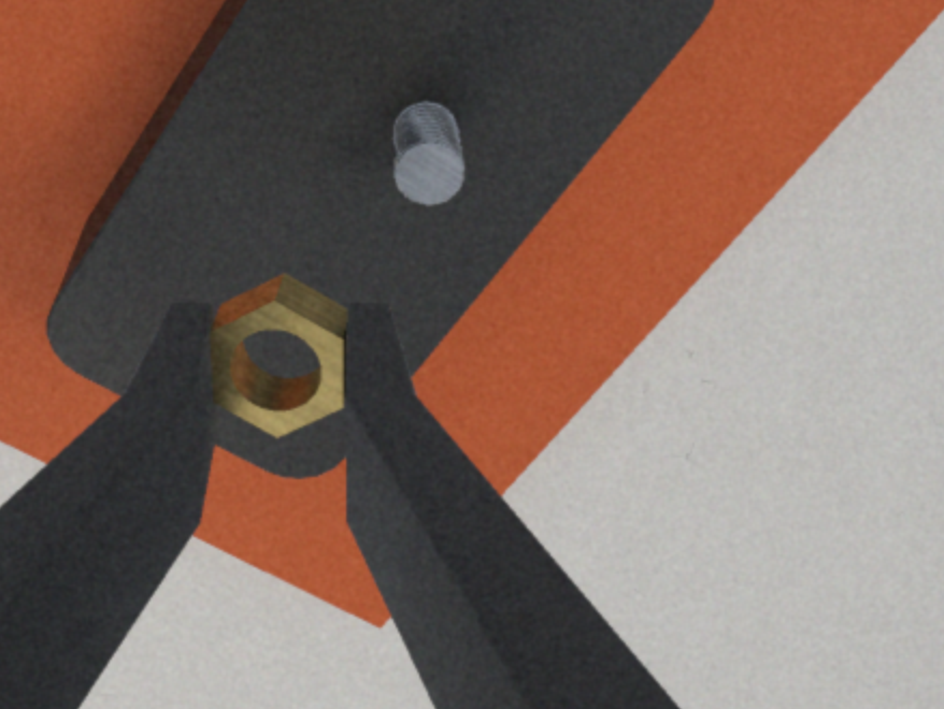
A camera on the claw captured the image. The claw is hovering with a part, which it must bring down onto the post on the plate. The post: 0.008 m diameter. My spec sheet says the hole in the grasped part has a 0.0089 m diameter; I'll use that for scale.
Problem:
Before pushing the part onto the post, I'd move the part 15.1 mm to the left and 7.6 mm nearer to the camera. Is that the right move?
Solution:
No. That move goes the wrong way. Tilt the part's back end 5° to the right and 6° further from the camera, pivoting on its leading end. Shift the part 15.1 mm to the right and 7.6 mm nearer to the camera. Then slide it straight on.
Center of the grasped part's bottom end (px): [286, 339]
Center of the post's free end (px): [429, 175]
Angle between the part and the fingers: 6°
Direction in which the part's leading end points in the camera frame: [0.09, -0.40, 0.91]
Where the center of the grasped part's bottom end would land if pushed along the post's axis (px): [296, 234]
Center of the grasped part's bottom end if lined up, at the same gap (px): [439, 274]
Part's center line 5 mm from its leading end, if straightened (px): [283, 366]
